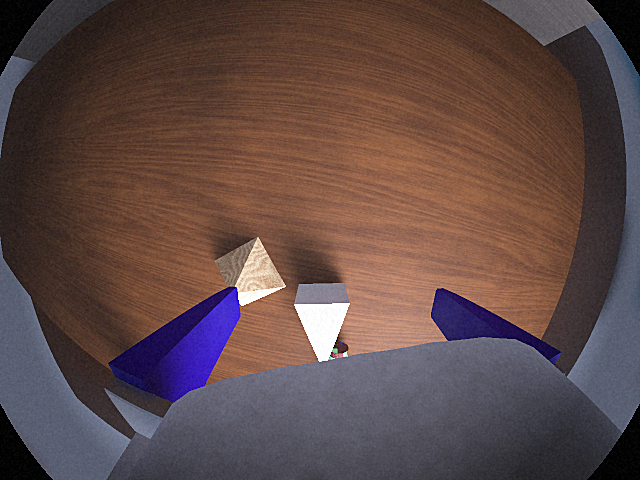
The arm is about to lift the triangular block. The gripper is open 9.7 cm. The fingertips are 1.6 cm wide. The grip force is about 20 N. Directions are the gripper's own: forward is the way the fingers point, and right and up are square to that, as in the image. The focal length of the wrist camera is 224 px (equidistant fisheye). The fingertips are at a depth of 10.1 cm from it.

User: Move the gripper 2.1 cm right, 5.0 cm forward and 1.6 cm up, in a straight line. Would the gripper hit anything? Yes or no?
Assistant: No

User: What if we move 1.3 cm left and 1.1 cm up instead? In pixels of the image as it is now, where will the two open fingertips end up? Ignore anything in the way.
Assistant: [211, 278] and [414, 283]

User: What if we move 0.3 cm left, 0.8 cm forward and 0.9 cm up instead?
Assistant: [236, 278] and [424, 281]

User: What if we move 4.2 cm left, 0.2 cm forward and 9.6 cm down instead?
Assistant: [209, 403] and [339, 417]

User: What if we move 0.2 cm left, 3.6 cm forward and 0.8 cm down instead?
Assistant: [256, 286] and [404, 288]

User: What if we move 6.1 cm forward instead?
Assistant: [266, 264] and [397, 266]

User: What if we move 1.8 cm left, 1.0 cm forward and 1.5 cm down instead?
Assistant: [218, 314] and [391, 320]

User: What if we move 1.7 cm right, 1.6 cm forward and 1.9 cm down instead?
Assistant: [280, 319] and [438, 315]
